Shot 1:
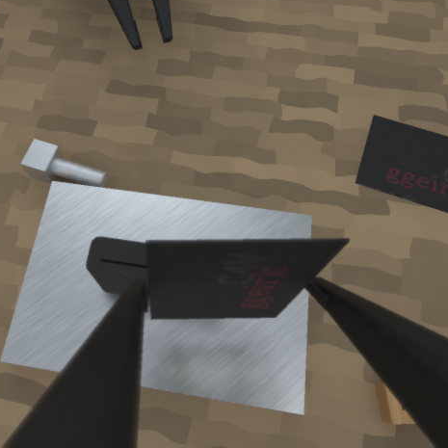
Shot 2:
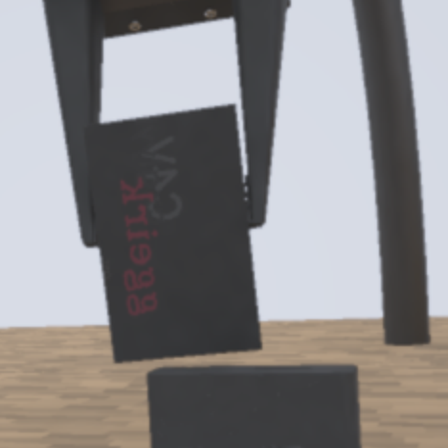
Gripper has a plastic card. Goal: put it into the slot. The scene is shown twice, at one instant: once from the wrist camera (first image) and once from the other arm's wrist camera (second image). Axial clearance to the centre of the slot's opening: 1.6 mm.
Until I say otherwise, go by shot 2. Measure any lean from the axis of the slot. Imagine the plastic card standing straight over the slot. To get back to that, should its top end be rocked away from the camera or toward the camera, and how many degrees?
Away from the camera, 3.9 degrees.
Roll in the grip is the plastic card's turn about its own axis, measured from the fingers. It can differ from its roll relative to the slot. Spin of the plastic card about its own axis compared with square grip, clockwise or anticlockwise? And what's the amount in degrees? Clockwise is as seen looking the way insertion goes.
0.0°
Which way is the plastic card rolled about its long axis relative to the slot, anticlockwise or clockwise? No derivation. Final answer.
Anticlockwise
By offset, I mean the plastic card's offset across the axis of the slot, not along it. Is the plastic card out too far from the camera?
Yes
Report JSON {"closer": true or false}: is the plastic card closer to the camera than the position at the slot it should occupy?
{"closer": false}
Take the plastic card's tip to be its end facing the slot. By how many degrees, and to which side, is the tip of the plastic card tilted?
3.4° to the right
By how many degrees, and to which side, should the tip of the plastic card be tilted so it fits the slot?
3.4° to the left
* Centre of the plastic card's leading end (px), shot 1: [213, 317]
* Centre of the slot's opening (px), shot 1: [158, 268]
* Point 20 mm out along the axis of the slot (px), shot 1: [155, 256]
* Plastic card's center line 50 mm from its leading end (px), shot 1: [229, 282]
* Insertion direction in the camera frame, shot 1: [0.04, 0.40, 0.92]
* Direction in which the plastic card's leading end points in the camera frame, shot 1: [-0.01, 0.46, 0.89]
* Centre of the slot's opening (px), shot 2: [251, 368]
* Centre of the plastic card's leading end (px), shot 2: [187, 356]
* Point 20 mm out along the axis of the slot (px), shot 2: [248, 307]
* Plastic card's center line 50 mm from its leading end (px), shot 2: [170, 217]
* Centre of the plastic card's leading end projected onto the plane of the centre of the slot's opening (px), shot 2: [187, 361]
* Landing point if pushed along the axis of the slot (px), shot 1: [213, 318]
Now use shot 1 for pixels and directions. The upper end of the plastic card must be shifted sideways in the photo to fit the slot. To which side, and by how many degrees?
Left, 3.0°
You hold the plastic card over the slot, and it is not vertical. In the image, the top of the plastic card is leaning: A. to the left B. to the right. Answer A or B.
B
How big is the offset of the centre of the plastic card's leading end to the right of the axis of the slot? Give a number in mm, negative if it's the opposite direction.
24.1
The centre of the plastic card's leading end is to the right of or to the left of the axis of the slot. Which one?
Right
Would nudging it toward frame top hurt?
No
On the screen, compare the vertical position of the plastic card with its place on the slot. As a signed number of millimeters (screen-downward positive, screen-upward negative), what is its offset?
+22.5 mm
